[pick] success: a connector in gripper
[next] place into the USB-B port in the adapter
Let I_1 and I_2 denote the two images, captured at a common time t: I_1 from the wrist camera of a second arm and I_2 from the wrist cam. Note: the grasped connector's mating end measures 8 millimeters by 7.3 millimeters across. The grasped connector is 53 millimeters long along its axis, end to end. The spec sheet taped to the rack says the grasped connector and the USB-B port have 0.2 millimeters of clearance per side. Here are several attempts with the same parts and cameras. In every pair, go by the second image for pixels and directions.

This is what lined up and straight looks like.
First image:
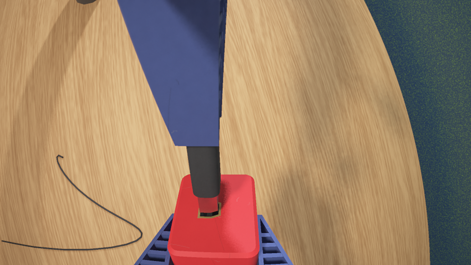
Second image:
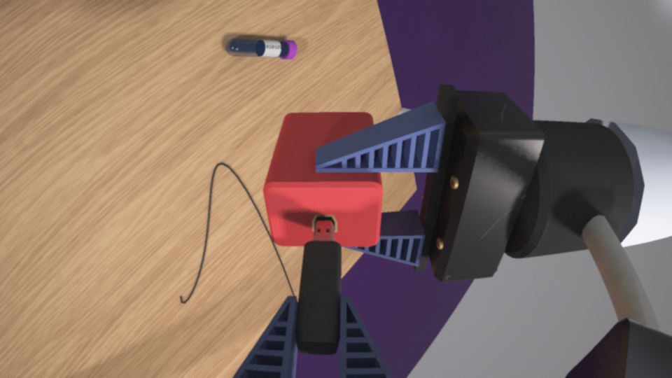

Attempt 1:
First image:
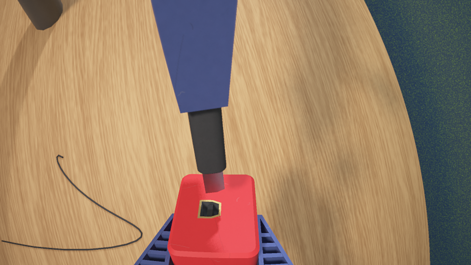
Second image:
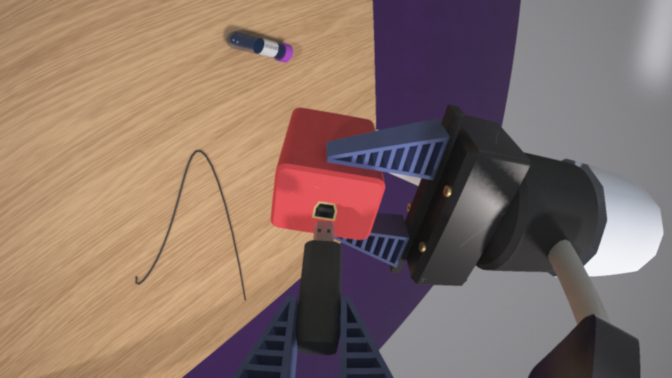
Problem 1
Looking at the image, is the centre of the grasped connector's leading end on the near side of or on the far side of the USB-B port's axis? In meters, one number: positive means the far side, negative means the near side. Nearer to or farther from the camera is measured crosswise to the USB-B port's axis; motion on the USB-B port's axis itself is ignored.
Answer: -0.003

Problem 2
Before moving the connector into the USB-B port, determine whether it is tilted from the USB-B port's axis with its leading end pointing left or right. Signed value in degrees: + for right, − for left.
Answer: 0

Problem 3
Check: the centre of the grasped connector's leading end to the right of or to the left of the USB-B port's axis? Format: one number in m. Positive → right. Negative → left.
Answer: 0.000

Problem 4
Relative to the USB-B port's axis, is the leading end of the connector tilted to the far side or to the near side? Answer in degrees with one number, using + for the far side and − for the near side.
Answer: -3

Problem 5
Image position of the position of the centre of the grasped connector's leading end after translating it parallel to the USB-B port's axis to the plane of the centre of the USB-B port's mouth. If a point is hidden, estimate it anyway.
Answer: [325, 205]

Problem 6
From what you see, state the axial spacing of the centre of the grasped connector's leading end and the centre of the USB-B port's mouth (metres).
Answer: 0.014 m

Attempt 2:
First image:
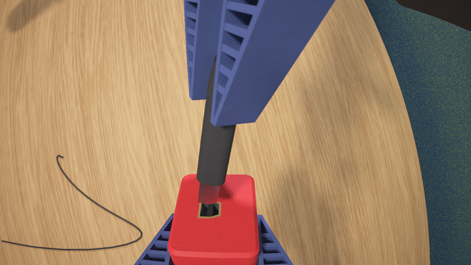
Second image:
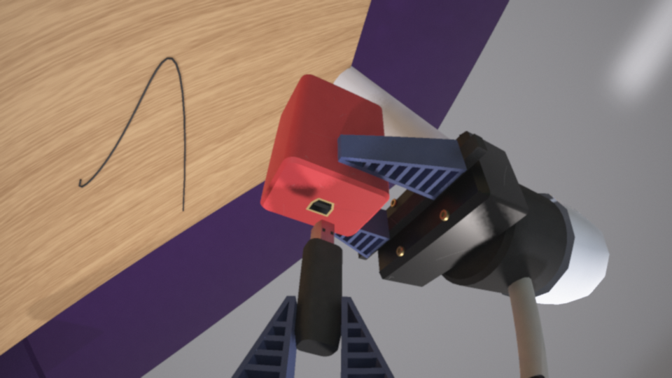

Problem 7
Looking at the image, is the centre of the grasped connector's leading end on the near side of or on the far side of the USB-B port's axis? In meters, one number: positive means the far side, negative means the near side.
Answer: +0.001

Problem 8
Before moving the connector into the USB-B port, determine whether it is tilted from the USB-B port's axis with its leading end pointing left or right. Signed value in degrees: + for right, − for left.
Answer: 0

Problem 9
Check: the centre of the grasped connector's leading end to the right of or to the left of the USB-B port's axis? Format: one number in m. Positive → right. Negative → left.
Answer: +0.002

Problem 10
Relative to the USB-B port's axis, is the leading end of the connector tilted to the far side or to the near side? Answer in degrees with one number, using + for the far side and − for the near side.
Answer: +11

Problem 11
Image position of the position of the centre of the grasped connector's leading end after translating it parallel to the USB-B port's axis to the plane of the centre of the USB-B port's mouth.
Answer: [325, 208]

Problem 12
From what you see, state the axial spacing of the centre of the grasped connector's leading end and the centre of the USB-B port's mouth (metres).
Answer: 0.010 m

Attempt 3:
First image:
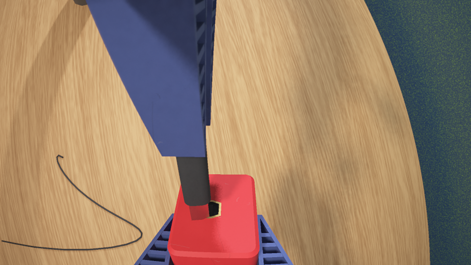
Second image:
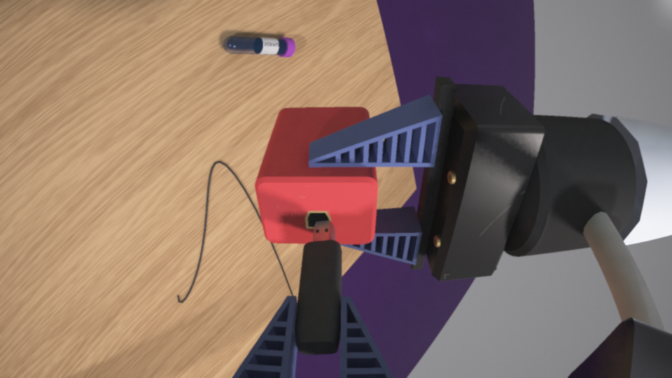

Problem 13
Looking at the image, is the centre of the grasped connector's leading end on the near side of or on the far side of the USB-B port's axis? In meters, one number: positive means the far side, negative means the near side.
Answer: +0.004

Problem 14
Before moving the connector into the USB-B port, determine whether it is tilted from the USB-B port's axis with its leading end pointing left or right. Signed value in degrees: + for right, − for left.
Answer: 0

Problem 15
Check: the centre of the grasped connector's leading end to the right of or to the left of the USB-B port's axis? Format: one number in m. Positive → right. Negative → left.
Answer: +0.003

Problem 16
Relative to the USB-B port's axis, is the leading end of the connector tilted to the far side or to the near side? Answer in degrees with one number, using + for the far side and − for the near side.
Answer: 0

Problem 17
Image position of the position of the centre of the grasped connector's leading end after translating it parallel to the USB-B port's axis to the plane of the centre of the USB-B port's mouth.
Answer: [324, 226]

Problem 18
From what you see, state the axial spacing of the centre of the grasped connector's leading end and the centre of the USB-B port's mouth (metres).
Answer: 0.000 m

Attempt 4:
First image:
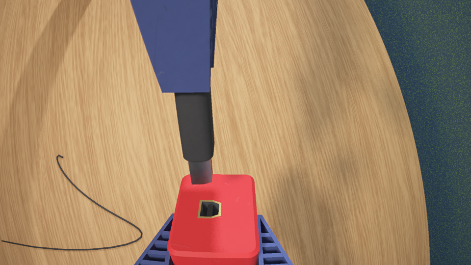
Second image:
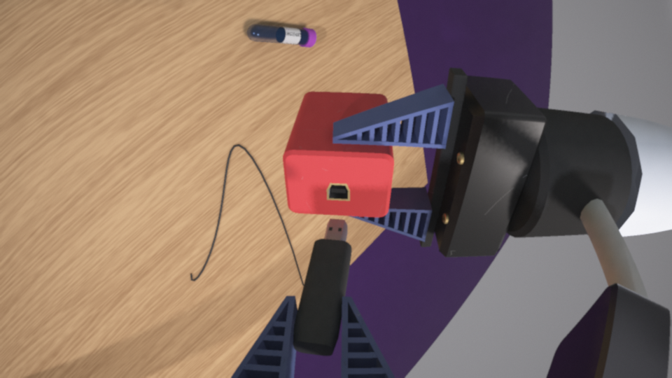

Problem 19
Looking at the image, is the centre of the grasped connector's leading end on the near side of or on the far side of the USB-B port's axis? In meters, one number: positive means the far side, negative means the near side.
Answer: +0.001

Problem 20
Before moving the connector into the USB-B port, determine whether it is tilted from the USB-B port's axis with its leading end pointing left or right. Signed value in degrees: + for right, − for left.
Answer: +4

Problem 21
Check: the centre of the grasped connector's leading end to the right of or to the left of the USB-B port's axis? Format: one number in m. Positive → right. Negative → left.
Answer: +0.001

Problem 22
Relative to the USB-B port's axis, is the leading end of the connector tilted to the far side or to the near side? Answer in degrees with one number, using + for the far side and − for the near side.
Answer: -2

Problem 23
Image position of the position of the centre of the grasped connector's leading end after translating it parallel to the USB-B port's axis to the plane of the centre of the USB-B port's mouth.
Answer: [340, 194]

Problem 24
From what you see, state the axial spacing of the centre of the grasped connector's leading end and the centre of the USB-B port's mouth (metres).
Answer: 0.019 m
